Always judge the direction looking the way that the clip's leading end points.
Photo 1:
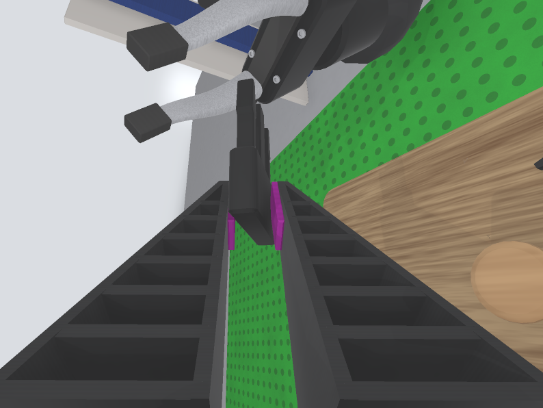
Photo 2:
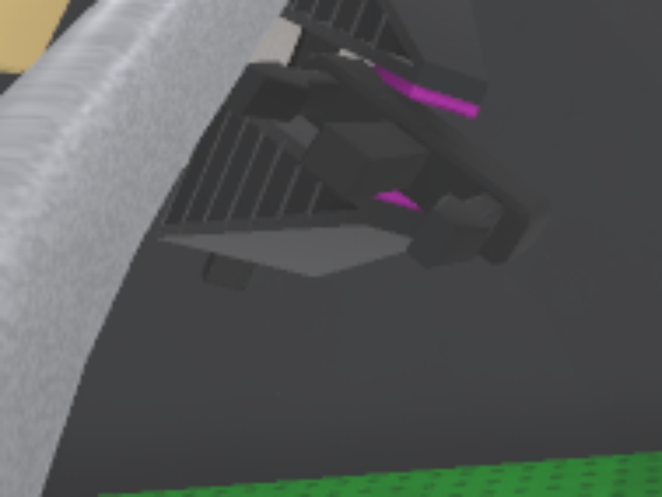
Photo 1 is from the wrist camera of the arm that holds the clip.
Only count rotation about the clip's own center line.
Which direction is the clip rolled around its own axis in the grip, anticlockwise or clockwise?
Anticlockwise
